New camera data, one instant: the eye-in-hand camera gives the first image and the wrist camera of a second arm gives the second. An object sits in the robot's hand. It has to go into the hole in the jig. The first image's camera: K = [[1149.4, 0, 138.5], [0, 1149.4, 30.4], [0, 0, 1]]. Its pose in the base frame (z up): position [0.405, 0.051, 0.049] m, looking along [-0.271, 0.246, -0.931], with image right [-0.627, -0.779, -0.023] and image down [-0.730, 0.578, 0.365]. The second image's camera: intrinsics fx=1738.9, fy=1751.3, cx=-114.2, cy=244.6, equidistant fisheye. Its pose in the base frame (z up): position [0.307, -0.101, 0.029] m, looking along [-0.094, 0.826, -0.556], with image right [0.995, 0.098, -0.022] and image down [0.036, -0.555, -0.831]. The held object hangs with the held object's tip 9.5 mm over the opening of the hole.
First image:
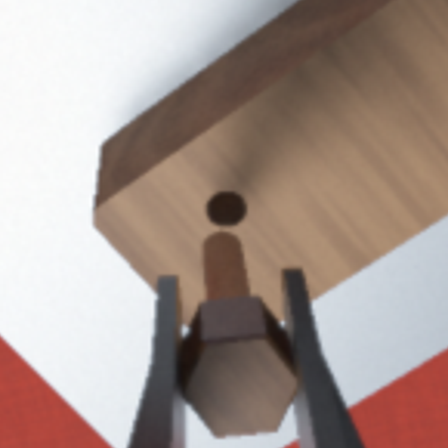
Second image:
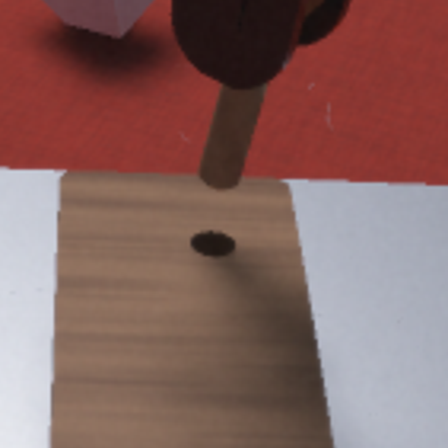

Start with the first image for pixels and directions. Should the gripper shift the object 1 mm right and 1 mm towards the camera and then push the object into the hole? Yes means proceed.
No. Swing the object's tail end 10 degrees away from the camera, pivoting on its tip. Then make that move, and push it straight in.
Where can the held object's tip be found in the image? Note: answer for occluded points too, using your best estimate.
(221, 248)
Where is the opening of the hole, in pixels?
(226, 209)
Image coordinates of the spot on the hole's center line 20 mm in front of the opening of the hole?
(233, 284)
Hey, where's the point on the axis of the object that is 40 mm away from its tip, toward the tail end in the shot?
(240, 384)
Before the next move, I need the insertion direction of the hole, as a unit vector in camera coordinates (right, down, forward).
[0.02, -0.37, 0.93]
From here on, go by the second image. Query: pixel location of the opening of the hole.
(213, 243)
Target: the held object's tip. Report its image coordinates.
(217, 179)
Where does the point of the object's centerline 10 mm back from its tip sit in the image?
(234, 120)
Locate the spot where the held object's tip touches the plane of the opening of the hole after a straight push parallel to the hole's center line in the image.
(212, 238)
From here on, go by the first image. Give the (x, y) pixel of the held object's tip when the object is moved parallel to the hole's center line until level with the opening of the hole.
(219, 214)
